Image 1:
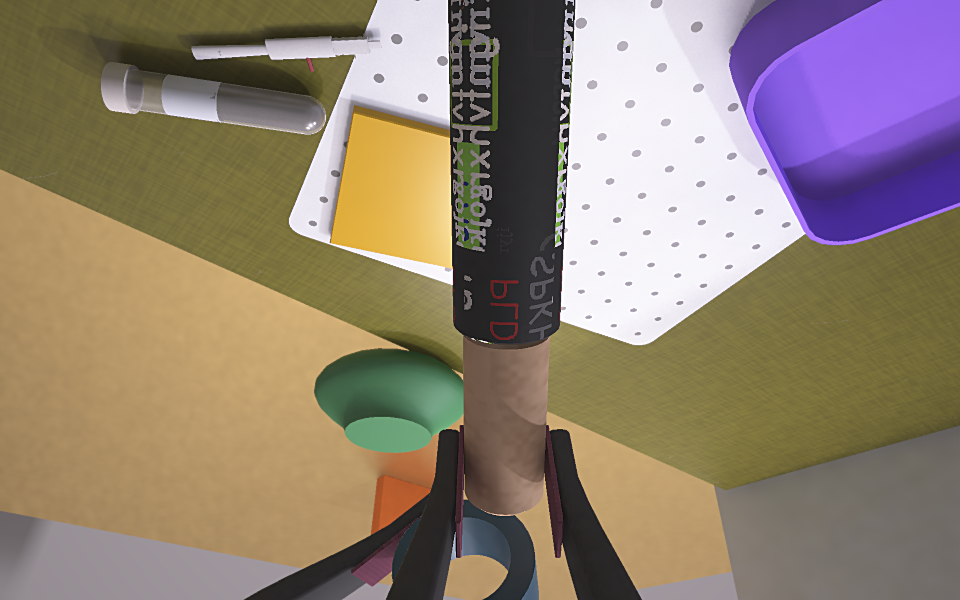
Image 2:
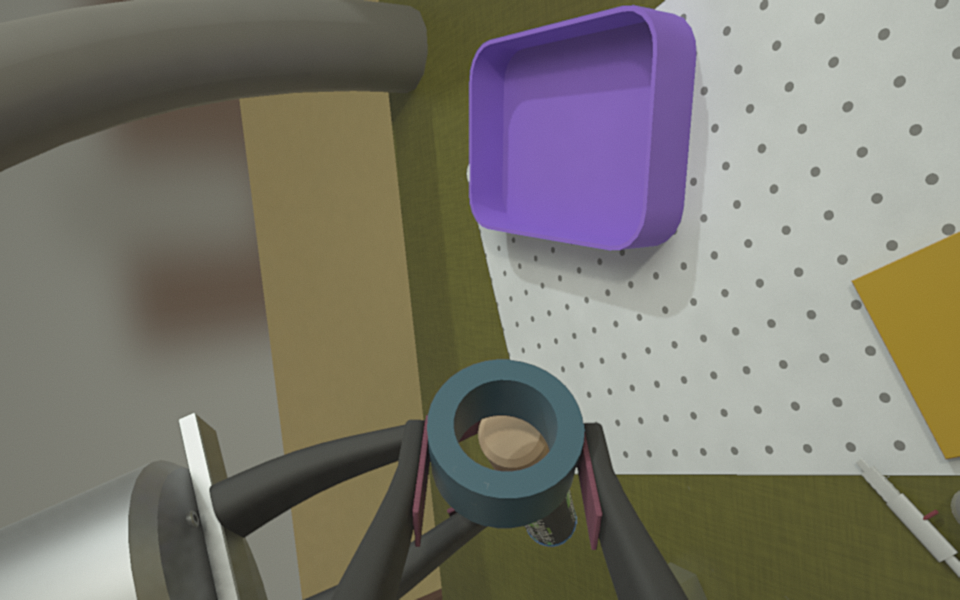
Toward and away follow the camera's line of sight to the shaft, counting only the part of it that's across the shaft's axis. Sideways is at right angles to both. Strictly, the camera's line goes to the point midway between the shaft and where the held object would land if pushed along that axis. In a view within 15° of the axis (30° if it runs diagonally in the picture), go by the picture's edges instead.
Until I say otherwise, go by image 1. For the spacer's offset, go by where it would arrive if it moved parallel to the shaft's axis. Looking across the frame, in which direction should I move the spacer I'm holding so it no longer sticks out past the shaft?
To the right.

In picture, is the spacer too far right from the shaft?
No

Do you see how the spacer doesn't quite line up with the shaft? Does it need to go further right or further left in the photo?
It needs to go further right.

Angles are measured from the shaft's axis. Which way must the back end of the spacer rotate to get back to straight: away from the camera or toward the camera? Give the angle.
Toward the camera, 15°

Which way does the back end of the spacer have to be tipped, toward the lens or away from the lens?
Toward the lens

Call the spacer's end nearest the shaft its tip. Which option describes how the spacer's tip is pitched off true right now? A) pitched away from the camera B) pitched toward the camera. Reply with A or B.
B

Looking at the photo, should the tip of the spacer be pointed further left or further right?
It should be pointed further right.

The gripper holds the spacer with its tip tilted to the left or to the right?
The tip is tilted to the left.

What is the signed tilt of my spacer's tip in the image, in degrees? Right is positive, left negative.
-6°

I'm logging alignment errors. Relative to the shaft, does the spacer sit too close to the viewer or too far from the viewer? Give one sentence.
It sits too close to the viewer.
